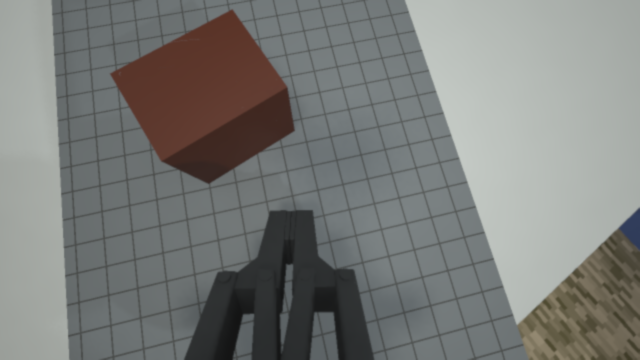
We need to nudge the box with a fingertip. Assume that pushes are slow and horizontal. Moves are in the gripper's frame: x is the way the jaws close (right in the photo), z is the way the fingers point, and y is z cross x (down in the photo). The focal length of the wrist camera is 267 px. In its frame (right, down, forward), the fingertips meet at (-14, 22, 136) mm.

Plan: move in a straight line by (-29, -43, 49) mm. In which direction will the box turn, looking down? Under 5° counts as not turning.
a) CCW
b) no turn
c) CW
a

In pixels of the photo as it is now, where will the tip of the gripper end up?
(240, 104)

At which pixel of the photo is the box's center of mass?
(219, 107)

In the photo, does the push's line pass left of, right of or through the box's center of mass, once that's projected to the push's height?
Right of it
